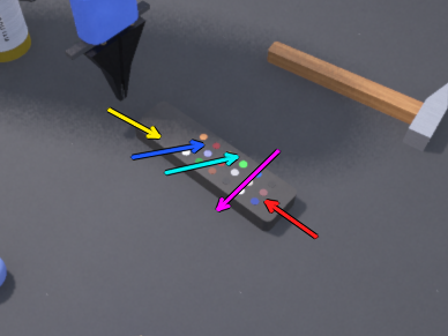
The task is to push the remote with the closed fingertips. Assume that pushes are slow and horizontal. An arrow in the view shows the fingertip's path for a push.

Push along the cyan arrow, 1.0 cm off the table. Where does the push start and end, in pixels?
From (166, 172) to (236, 157)

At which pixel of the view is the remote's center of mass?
(211, 161)

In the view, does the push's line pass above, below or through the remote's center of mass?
Through it

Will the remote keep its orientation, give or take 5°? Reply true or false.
true
